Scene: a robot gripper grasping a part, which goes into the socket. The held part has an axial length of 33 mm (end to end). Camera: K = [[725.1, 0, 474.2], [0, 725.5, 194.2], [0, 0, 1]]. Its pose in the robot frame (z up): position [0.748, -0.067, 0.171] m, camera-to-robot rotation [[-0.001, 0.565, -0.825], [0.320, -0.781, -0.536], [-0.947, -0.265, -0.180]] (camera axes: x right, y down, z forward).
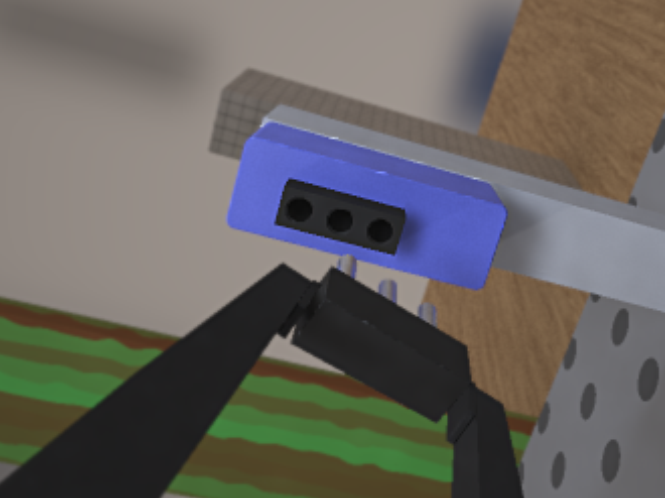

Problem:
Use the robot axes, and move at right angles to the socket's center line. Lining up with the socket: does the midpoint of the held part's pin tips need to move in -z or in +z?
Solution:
+z
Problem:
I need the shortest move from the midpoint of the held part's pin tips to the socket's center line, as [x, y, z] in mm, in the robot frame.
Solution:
[-1.6, 4.0, 15.2]
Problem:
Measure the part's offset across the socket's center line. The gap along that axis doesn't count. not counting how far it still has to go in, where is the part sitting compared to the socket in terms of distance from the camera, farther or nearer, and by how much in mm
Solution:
farther, 6.9 mm
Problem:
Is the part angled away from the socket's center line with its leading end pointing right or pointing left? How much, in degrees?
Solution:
right, 1°
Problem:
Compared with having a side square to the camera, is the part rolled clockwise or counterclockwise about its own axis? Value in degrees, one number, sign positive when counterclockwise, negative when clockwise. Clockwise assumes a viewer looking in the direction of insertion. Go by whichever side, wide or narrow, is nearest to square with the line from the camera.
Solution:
-32
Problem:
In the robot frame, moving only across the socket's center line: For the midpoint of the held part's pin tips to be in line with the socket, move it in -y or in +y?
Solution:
+y
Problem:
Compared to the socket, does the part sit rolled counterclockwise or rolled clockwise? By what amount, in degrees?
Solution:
clockwise, 19°
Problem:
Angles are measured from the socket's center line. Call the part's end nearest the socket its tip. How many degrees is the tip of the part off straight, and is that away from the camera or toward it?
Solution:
9°, toward the camera
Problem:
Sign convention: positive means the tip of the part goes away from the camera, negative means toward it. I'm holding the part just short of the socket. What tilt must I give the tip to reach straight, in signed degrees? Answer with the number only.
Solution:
9
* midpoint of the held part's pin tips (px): (387, 287)
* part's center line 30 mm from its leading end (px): (383, 355)
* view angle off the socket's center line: 16°
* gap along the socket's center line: 32.2 mm
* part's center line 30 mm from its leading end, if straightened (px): (388, 337)
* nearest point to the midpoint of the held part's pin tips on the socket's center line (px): (333, 256)
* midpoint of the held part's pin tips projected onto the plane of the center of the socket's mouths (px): (387, 248)
